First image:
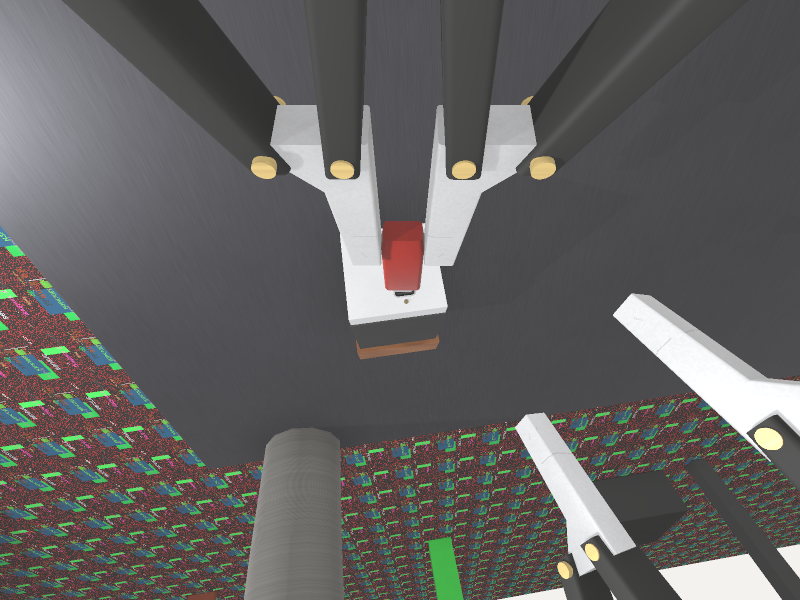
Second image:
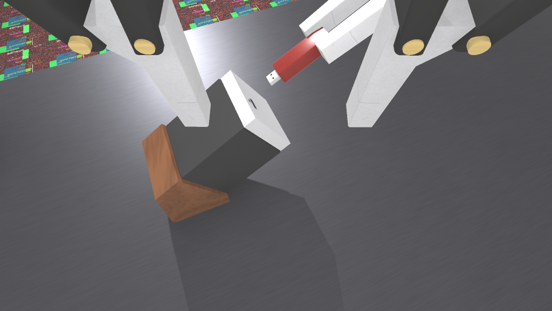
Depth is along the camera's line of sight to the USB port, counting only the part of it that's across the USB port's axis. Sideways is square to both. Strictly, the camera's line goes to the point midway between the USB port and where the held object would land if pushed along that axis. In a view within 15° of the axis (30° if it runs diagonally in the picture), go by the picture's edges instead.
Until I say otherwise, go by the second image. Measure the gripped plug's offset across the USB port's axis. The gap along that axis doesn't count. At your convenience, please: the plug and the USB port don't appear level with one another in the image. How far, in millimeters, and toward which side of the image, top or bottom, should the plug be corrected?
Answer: Toward the bottom, 4 mm
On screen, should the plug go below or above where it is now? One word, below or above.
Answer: below
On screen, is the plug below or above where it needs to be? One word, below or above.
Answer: above
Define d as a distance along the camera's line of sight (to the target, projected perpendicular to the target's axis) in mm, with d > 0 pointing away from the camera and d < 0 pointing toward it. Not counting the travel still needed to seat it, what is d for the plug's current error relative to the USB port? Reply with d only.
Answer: -2
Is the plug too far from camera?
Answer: No
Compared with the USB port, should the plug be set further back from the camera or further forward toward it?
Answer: Further back
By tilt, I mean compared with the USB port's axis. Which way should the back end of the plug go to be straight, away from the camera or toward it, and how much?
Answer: Toward the camera, 3 degrees.
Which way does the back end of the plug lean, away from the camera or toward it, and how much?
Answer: Away from the camera, 3 degrees.
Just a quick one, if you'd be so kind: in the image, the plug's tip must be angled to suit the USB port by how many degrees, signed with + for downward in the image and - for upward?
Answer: +2°
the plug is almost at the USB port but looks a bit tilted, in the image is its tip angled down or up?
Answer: its tip is angled up.
